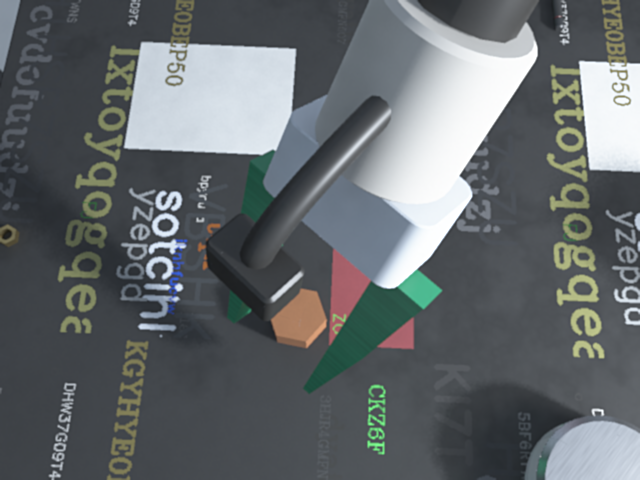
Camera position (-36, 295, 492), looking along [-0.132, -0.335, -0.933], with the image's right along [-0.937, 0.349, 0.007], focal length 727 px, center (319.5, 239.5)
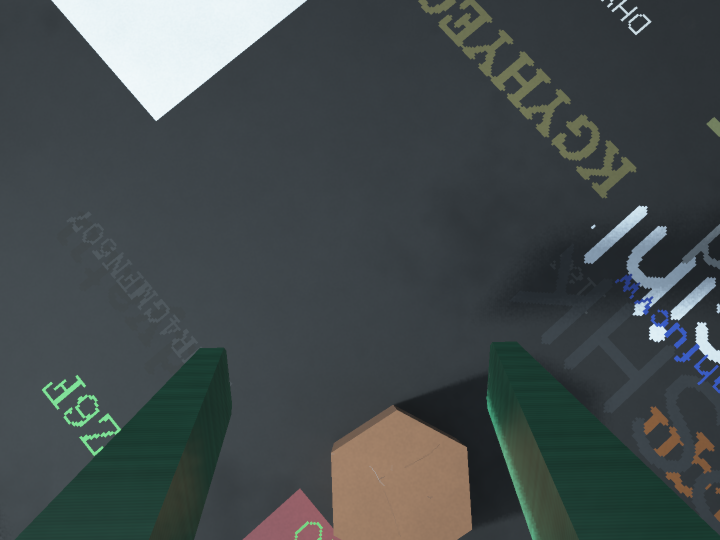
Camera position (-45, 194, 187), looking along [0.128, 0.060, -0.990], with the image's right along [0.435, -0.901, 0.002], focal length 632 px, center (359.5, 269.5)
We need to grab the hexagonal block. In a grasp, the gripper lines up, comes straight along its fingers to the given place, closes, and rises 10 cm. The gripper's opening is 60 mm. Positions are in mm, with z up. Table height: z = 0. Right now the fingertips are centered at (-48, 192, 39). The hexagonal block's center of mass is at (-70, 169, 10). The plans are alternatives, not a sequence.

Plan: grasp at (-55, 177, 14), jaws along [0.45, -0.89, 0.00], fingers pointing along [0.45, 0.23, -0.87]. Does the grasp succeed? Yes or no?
Yes

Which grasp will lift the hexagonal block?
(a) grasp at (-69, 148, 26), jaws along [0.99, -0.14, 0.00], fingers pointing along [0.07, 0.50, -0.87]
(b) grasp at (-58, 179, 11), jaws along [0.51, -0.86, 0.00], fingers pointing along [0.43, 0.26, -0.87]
(b)

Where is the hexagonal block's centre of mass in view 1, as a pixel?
(297, 317)
